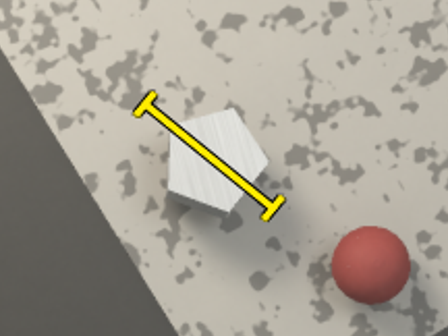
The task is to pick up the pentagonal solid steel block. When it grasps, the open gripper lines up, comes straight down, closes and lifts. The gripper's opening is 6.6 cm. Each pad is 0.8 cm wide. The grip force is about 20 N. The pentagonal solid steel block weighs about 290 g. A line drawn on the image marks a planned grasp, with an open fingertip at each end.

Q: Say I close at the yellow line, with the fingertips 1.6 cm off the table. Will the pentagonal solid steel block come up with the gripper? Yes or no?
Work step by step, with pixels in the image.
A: Open fingertips: (145, 104) and (273, 208)
Way in: clear.
The fingers overlap it by 1.7 cm from their tips.
Width at the pads: 3.8 cm
Once gripped, the pads press on it head-on.
Weight: about 290 g
Center of mass: (211, 164), 0.2 cm horizontally from the middle of where it's gripped
The pads can hold that.
Answer: Yes
